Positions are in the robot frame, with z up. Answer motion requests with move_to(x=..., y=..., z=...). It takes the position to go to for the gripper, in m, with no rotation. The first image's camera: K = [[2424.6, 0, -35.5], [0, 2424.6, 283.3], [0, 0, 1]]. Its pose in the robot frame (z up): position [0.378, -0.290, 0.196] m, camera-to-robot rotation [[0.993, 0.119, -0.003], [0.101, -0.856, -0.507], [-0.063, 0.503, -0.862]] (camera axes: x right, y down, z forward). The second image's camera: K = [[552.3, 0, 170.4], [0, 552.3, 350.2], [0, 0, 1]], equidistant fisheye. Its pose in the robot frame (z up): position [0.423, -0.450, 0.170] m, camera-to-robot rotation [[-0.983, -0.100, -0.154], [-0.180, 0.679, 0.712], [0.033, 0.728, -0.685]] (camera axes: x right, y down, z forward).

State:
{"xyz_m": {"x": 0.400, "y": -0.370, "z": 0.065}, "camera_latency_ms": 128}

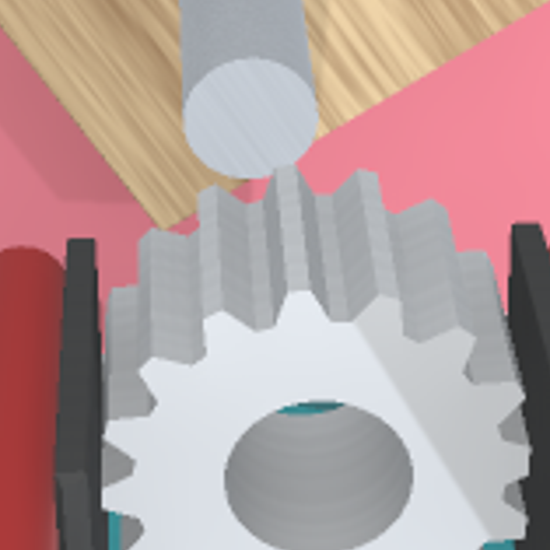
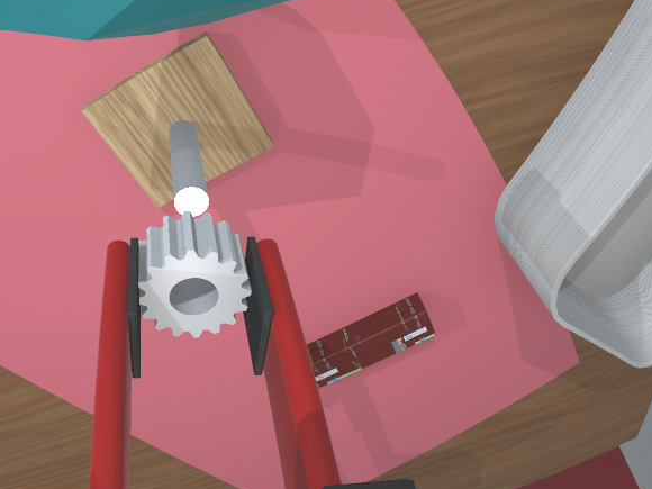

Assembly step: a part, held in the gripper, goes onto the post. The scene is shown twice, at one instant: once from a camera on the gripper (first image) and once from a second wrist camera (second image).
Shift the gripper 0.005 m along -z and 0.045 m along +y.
move_to(x=0.400, y=-0.325, z=0.060)
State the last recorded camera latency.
128 ms
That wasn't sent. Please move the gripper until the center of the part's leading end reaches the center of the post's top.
move_to(x=0.397, y=-0.368, z=0.036)
